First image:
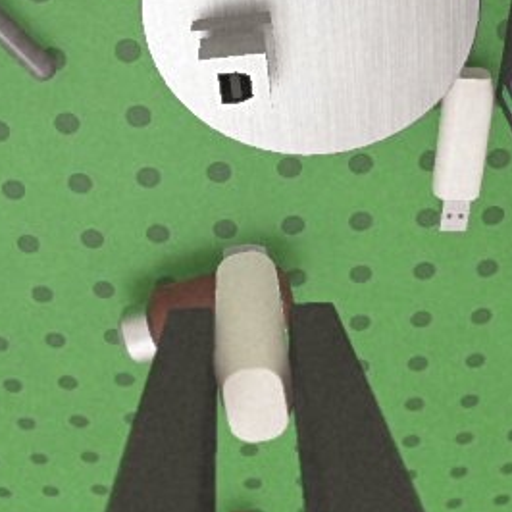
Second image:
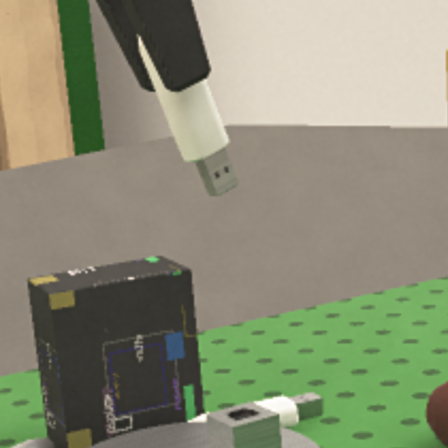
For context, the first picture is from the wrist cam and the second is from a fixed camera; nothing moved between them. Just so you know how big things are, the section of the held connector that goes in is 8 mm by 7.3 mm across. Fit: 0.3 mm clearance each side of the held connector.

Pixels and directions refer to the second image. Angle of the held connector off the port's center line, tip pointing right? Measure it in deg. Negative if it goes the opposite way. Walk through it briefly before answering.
Tip at (222, 190)
20 mm back along its center line: (196, 126)
If it were straight, that would be at (216, 120)
The difference has a component of 19.6 px left
At about 3.53 px/mm, that's 19.6 / 3.53 = 5.6 mm
Its rear end leans asin(5.6 / 20) = 16° that way, so its tip points right
So: +16

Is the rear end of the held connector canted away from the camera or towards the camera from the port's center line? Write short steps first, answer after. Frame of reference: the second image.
If it were straight, the held connector would be seen about 81° from end-on
It's seen about 75° from end-on
Its rear end leans 81 - 75 = 6° towards the camera, so its tip points away from the camera
So: Towards

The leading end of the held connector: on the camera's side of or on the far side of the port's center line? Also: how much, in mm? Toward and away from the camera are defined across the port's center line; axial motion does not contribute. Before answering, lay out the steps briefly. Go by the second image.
The second image: tip at (222, 190), port at (242, 414)
The first image: tip at (247, 264), port at (235, 87)
Let g be the gap along the axis, d the offset away from the second image's camera, and s the offset to the right in the second image
s ≈ -0.3 mm
In the second image it looks 64.7 mm out along the axis: 0.95 g + 0.33 d = 64.7
In the first image it looks 2.3 mm across the axis (right is positive): 0.92 d - 0.39 s = 2.3
Solving: g = 67.3 mm, d = 2.4 mm
So: 2.4 mm to the far side
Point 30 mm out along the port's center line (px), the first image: (235, 152)
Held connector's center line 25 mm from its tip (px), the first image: (251, 322)
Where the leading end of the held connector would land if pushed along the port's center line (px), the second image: (240, 411)
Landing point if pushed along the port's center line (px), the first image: (245, 90)

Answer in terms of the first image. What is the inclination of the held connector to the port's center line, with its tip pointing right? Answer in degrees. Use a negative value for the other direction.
-1
